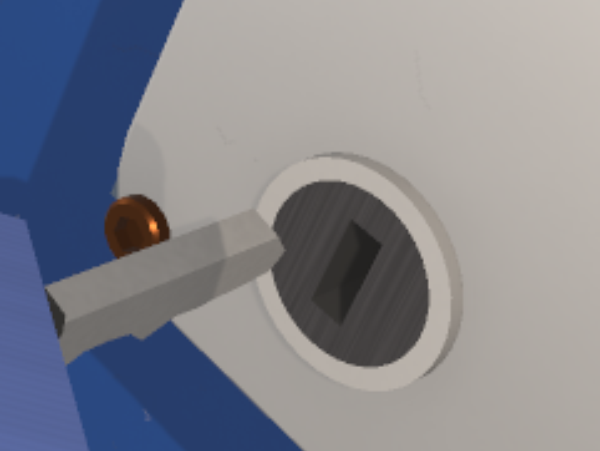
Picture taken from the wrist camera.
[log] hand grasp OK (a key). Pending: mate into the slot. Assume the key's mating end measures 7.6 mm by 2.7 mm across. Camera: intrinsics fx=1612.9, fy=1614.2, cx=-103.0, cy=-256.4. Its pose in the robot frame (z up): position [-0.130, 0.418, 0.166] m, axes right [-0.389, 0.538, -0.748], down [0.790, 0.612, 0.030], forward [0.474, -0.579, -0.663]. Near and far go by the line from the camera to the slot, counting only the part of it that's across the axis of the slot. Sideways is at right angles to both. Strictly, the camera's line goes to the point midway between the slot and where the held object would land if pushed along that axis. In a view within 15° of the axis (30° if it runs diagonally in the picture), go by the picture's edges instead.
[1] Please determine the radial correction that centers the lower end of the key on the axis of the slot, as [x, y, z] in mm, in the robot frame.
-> [-0.4, 4.3, 0.0]
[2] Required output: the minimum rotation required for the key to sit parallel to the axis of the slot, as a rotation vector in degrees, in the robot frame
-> [0, 0, 0]
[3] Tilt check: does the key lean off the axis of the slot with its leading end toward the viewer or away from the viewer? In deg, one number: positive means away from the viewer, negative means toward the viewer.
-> 0
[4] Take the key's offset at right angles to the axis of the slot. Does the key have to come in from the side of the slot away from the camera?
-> Yes
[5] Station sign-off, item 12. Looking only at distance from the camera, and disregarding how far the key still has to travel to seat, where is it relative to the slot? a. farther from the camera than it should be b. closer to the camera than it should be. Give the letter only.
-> a
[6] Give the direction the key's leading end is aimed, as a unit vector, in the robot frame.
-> [-0.01, 0.00, -1.00]
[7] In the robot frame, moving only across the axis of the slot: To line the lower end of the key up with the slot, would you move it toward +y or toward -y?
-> +y
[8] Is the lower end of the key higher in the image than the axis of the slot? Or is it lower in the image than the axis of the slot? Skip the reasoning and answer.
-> Higher
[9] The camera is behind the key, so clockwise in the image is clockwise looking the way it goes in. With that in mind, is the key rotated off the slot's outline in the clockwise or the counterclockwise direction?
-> It's rotated off in the clockwise direction.
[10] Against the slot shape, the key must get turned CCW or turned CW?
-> CCW
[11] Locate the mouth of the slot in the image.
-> (346, 272)
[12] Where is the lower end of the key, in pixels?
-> (265, 246)
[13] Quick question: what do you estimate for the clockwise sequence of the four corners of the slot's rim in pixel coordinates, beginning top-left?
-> (351, 218), (382, 245), (341, 326), (310, 299)
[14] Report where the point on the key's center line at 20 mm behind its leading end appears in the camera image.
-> (83, 320)
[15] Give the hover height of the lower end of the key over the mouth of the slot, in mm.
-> 5.0 mm
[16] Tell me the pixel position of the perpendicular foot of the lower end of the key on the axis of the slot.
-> (307, 289)
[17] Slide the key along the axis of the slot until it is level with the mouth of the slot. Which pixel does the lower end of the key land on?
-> (304, 230)
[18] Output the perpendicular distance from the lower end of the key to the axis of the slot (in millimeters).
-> 4.3 mm
